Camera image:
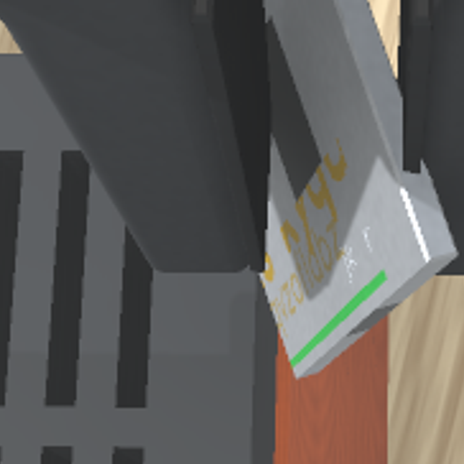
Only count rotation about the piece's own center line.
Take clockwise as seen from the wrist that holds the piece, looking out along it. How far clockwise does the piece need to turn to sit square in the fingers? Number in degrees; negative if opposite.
+20.9

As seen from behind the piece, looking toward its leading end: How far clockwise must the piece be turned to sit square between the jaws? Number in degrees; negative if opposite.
+20.9

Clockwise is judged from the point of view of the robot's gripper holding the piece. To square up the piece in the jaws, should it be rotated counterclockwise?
no
